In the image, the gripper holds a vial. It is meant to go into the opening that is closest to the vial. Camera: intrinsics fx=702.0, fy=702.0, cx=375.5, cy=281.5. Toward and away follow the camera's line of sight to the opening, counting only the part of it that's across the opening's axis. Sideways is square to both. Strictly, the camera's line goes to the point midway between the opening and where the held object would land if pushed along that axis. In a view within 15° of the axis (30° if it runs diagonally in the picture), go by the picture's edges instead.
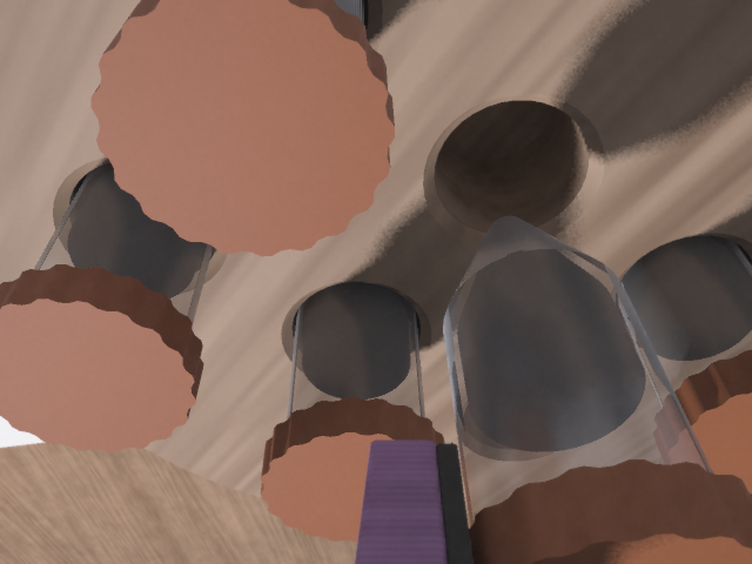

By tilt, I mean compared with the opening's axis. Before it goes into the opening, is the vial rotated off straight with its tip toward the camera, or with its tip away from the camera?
It's rotated with its tip away from the camera.
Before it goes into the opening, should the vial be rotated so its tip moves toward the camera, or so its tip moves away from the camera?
It should be rotated so its tip moves toward the camera.
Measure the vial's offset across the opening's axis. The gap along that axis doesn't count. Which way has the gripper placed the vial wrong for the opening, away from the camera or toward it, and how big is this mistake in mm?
Away from the camera, 3 mm.
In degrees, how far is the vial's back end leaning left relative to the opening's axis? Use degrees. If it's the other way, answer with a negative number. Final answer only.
-1
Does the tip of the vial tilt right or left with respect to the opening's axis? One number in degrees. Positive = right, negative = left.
-1
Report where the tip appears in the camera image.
(507, 232)
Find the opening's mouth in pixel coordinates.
(513, 178)
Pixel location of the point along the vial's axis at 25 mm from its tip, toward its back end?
(539, 339)
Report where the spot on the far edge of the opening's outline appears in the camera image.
(529, 236)
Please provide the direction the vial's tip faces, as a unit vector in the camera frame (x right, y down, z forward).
[-0.02, -0.61, 0.79]
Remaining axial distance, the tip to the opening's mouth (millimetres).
10 mm
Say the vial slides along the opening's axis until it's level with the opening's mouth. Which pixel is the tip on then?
(497, 196)
